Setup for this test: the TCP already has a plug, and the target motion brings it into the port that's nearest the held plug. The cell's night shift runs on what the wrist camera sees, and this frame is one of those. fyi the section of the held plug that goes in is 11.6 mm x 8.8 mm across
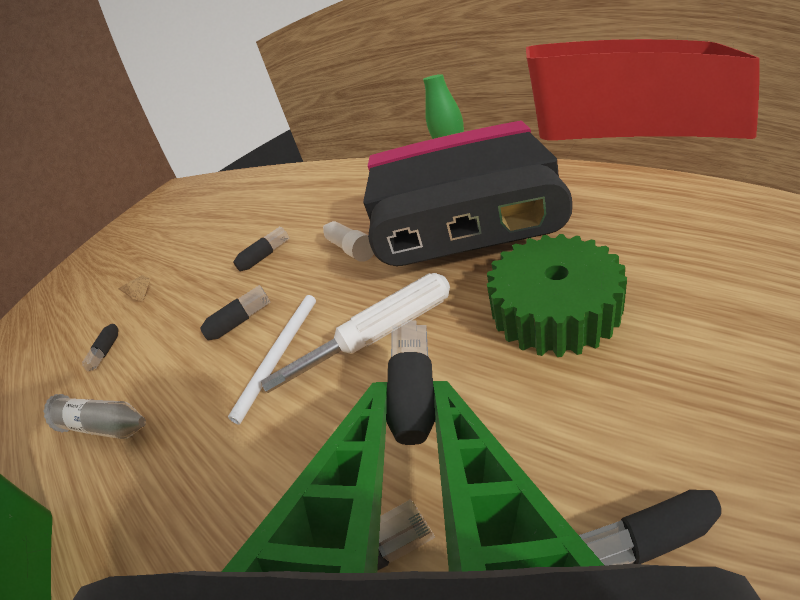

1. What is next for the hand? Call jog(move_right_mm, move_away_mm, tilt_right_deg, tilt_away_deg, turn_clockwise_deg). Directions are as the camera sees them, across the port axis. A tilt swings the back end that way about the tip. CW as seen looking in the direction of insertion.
jog(-1.1, -3.5, 0, 0, -14)
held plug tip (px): (409, 331)
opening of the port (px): (404, 241)
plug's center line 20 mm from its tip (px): (410, 376)
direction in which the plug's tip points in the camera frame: [0.00, -0.63, 0.77]
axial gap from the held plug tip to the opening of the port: 55 mm
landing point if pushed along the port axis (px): (407, 248)
